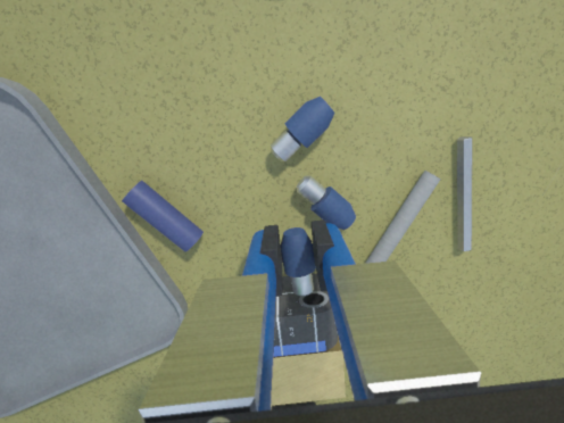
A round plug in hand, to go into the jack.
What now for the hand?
Swing the round plug's rear end 3.3 deg right, pivoting on its tip. Move the round plug 5 mm right. Then guide it straight in.
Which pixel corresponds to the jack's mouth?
[313, 299]
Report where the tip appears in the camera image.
[303, 292]
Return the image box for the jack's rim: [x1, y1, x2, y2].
[302, 293, 324, 305]
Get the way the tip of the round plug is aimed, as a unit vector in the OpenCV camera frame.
[0.14, 0.90, 0.41]
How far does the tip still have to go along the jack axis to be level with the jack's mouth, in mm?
5 mm
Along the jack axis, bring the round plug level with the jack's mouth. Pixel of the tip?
[304, 299]
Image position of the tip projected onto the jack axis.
[313, 291]
